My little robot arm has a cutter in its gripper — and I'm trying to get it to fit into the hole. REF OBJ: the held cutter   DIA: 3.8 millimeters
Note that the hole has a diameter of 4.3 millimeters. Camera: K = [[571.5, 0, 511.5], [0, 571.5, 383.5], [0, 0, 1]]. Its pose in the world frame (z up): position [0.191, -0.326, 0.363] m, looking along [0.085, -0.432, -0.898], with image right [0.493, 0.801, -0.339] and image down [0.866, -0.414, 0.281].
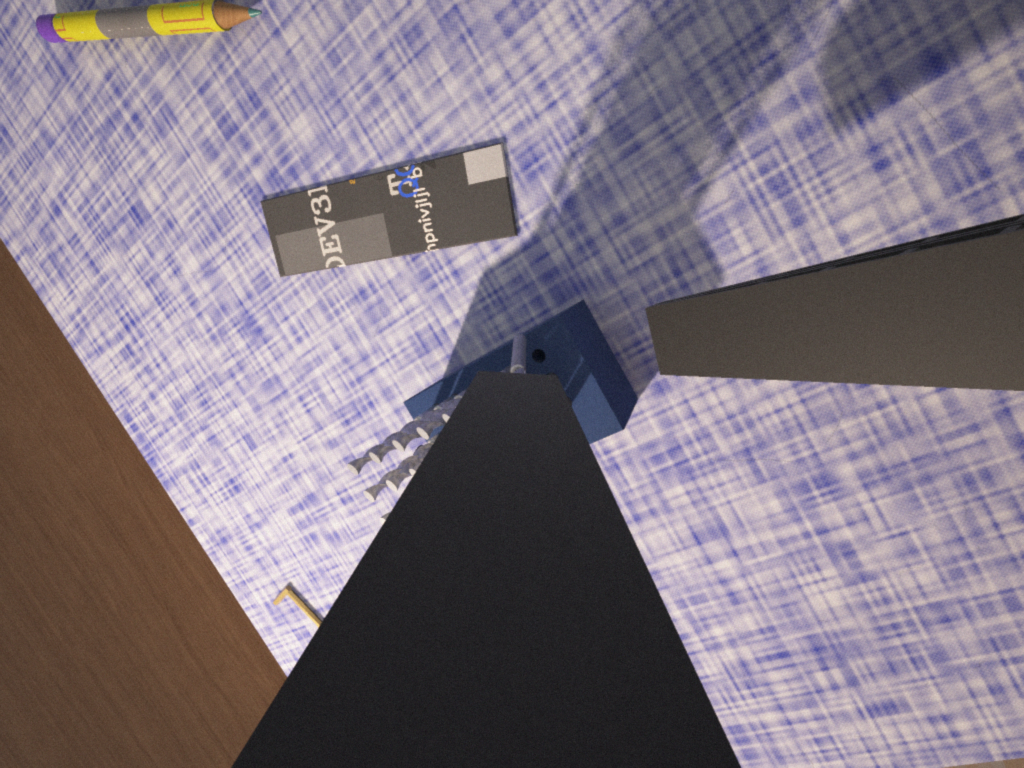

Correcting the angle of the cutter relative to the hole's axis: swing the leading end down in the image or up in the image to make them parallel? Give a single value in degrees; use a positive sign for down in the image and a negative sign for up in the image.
+3
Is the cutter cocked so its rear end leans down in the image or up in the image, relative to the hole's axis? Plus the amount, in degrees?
down, 3°
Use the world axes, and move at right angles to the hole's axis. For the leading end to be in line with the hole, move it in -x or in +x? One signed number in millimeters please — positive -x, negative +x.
-7
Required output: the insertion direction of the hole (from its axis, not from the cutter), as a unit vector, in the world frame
[0.00, 0.00, -1.00]
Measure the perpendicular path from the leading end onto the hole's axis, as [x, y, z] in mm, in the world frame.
[6.9, 1.5, 0.0]
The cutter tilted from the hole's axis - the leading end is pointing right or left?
left
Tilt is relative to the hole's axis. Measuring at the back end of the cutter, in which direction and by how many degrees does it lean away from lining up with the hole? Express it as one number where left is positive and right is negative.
-18°
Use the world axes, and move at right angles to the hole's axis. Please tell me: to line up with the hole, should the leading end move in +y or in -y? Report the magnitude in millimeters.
+y, 2 mm
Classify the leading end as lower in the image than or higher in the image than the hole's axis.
higher
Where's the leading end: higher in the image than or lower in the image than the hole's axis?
higher
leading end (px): x=519, y=339
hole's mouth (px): x=538, y=356
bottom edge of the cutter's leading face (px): x=519, y=346
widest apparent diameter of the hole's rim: 15 px
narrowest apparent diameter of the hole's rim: 13 px
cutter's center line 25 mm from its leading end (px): x=518, y=368
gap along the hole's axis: 3 mm
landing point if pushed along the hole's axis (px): x=523, y=337
